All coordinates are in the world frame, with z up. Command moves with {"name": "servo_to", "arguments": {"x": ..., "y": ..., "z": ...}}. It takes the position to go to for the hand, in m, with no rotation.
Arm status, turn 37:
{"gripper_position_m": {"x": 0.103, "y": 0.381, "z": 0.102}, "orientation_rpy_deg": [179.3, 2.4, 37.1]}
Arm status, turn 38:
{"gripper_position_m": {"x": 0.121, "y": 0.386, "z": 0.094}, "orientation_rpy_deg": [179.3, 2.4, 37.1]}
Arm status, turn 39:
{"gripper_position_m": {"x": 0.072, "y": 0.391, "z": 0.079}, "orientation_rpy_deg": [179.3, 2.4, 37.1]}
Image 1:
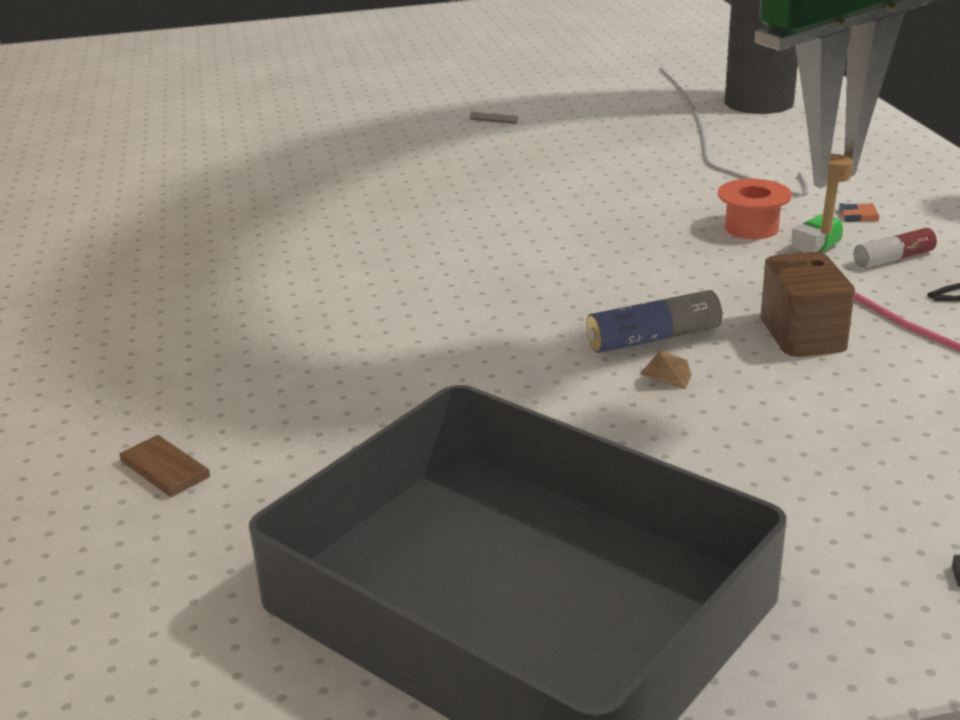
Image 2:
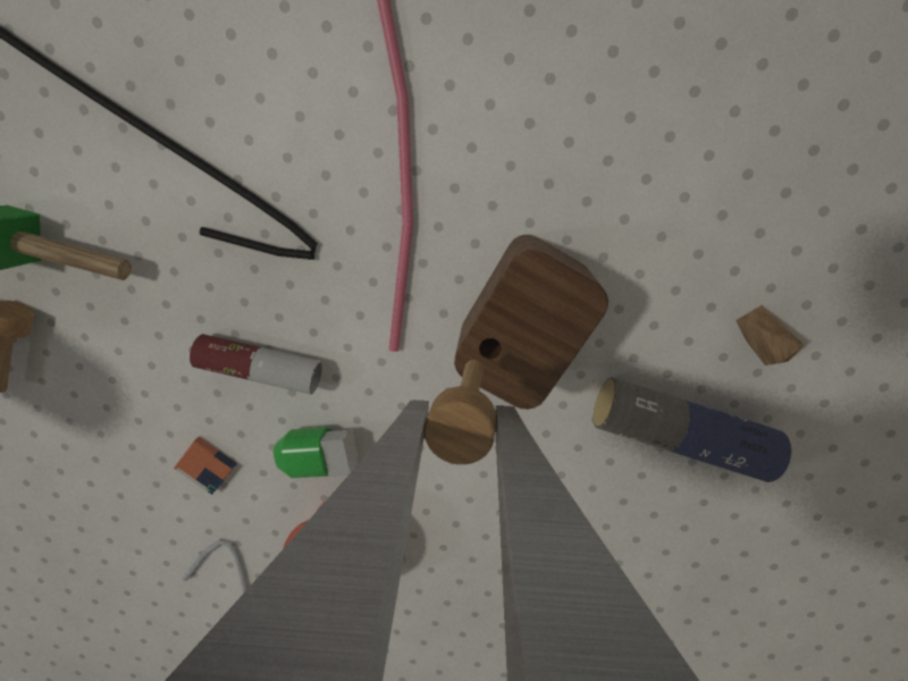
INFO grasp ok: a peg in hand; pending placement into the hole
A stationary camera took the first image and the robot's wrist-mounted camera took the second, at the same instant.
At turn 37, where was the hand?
{"x": 0.103, "y": 0.381, "z": 0.102}
